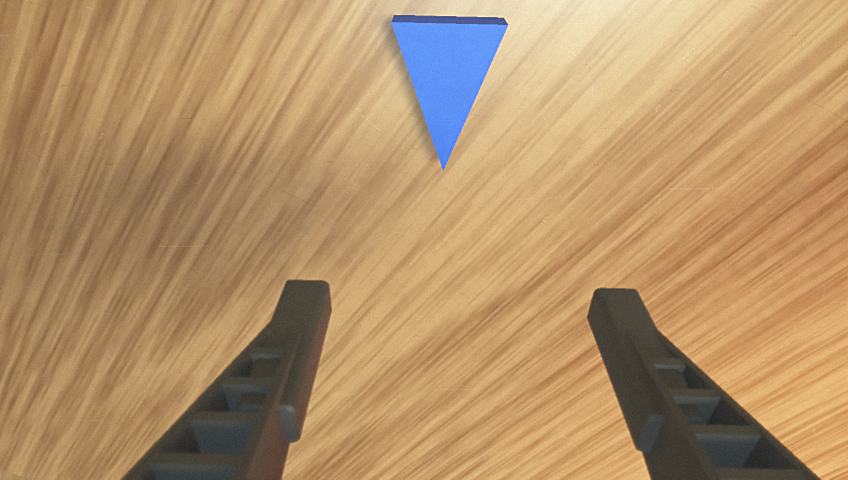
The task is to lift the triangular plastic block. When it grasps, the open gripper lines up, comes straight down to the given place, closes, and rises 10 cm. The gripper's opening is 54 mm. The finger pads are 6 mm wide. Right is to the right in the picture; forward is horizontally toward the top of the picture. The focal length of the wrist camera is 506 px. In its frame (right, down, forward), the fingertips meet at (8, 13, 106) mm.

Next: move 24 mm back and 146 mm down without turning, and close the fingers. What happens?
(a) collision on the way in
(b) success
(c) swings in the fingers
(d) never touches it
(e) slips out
b

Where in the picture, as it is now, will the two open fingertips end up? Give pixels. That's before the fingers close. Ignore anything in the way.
(388, 137) and (502, 140)
